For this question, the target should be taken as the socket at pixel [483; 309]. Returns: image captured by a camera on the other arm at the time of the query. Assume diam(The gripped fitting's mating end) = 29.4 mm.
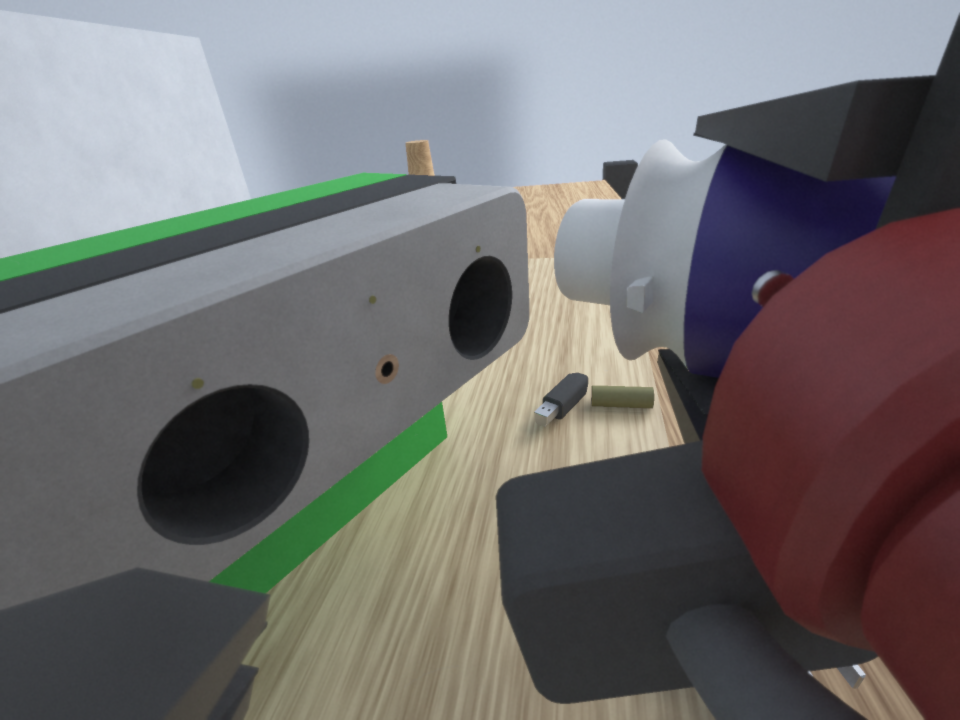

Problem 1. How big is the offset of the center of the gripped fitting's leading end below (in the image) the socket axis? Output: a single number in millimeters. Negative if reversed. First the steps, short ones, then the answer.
Tip at (576, 250), socket at (483, 309)
Gap along the axis ≈ 23.7 mm
Pushed straight in, it lands at (510, 242)
Its miss has a component of 70.6 px up in the image
Scale that way ≈ 3.13 px/mm
Offset = 70.6 / 3.13 = 22.6 mm
=> -22.6
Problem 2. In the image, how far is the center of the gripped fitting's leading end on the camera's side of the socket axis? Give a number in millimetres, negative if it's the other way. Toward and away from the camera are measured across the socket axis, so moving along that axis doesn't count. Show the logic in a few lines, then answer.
Tip at (576, 250), socket at (483, 309)
Gap along the axis ≈ 23.7 mm
Pushed straight in, it lands at (510, 242)
Its miss has a component of 15.5 px away from the camera
Scale that way ≈ 1.73 px/mm
Offset = 15.5 / 1.73 = 9.0 mm
=> -9.0
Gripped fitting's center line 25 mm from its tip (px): (661, 257)
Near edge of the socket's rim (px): (451, 306)
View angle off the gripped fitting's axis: 65 degrees
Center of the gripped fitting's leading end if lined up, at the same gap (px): (547, 324)
